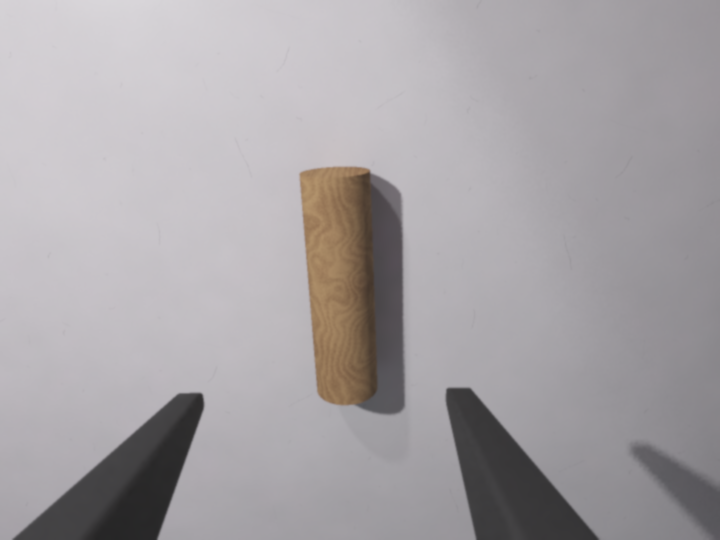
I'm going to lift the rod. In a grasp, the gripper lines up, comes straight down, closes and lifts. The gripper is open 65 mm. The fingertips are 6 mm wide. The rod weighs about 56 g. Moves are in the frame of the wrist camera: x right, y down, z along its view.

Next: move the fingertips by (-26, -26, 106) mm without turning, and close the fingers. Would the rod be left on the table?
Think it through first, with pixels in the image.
Open fingertips: (218, 288) and (353, 285)
Their height above the table: 22 mm
Way in: a finger hits the rod at (353, 295).
Answer: Yes.

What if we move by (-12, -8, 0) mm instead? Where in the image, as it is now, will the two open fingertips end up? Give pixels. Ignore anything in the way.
(160, 368) and (402, 364)

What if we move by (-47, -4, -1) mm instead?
(27, 385) and (269, 380)

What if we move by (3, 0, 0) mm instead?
(215, 399) and (456, 395)

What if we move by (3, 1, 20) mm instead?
(234, 386) and (444, 382)
